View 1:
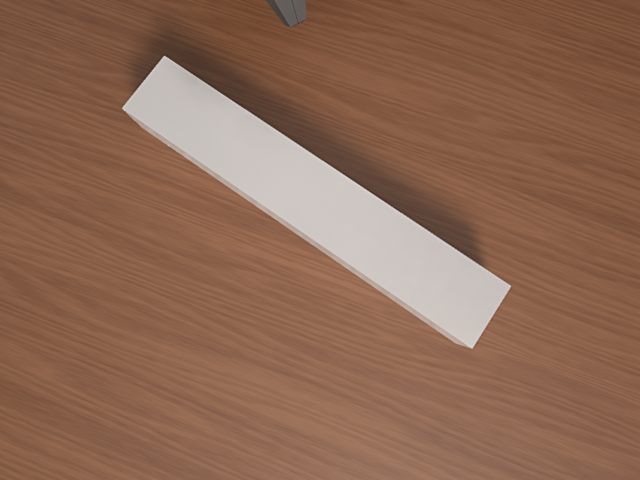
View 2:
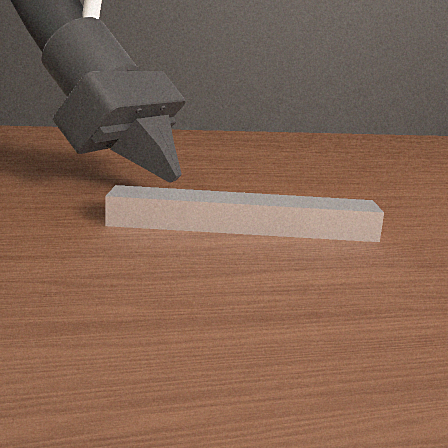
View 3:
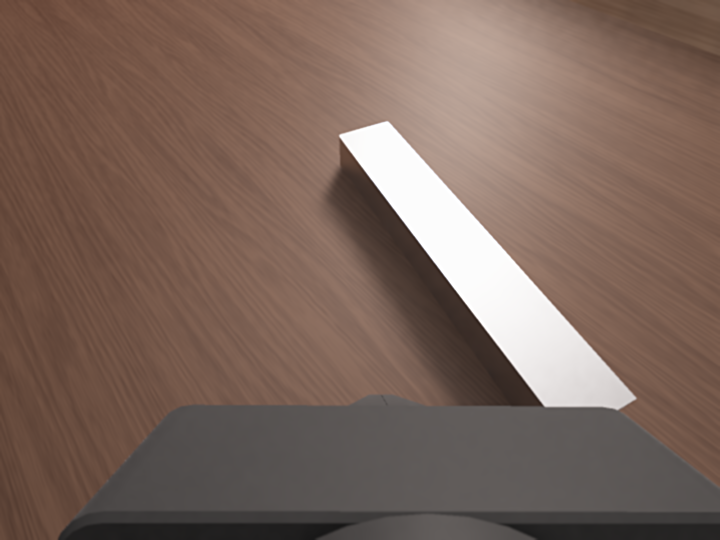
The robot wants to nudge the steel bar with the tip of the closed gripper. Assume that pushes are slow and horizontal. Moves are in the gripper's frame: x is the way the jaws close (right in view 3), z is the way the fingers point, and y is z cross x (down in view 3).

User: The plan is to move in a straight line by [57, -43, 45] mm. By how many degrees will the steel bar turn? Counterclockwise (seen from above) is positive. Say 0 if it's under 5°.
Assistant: 18

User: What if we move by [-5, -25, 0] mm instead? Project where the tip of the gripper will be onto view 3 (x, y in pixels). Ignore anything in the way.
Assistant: [368, 338]
